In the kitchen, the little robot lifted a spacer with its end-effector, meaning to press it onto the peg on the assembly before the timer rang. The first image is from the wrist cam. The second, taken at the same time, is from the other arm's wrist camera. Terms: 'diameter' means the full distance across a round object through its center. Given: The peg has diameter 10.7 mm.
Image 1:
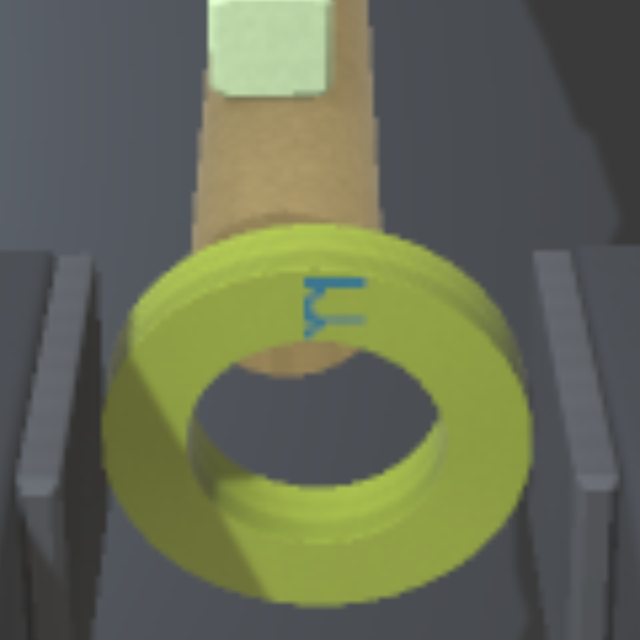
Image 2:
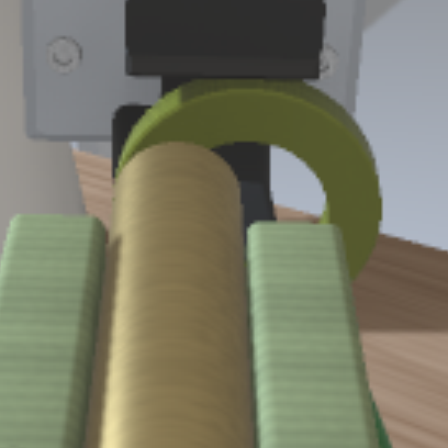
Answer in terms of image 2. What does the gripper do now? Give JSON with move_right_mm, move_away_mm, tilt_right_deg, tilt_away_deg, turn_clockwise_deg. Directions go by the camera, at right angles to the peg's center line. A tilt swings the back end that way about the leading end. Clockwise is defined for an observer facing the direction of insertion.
{"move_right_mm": -5.8, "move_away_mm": -1.9, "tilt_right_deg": -2, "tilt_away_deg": 0, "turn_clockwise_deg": 0}
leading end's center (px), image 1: [316, 391]
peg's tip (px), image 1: [286, 295]
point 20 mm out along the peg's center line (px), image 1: [282, 570]
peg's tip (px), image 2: [177, 200]
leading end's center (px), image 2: [246, 215]
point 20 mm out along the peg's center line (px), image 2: [180, 103]
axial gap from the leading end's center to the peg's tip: 1 mm
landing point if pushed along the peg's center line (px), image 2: [246, 219]
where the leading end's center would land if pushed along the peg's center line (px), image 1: [316, 383]
